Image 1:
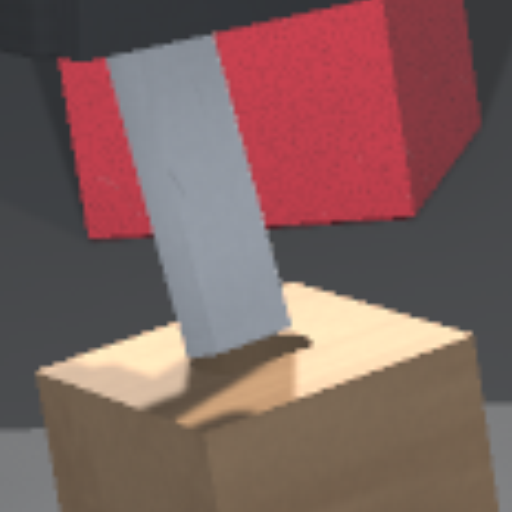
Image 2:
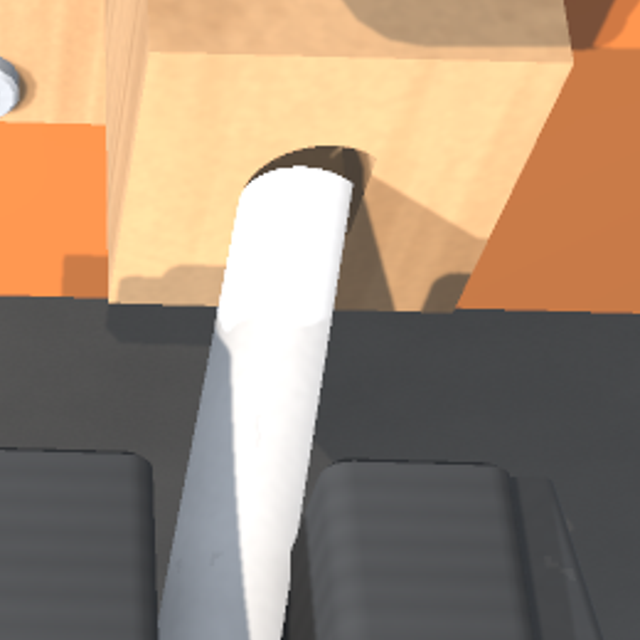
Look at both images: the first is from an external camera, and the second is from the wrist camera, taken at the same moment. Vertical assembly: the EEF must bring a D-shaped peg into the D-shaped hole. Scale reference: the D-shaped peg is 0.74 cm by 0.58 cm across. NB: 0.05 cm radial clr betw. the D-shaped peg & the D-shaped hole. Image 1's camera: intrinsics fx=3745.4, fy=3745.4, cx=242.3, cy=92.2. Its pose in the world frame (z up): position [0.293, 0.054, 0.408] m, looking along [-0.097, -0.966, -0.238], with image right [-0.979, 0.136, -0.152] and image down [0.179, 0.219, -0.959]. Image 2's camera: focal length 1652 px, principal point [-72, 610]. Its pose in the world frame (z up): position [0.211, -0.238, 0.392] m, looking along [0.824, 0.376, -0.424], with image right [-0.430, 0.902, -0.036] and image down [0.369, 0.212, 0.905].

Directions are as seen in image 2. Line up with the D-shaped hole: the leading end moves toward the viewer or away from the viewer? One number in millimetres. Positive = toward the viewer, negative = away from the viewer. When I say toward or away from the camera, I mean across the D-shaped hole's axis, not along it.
0.2
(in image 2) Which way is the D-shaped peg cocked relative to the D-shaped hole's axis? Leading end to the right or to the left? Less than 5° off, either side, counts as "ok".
right
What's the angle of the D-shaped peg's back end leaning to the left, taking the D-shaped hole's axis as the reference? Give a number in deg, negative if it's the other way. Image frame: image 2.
11
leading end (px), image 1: [239, 340]
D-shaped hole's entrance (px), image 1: [251, 353]
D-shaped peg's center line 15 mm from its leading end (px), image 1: [181, 128]
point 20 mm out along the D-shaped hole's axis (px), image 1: [205, 69]
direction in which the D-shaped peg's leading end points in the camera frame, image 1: [0.26, 0.96, 0.08]
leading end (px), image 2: [303, 211]
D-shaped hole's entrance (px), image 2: [316, 195]
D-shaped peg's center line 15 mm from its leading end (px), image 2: [265, 433]
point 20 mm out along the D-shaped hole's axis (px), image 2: [341, 504]
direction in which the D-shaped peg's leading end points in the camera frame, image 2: [0.23, -0.88, 0.41]
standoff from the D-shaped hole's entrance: 0.9 mm
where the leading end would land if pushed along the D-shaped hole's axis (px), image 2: [302, 199]
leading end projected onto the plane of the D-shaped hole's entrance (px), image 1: [241, 352]
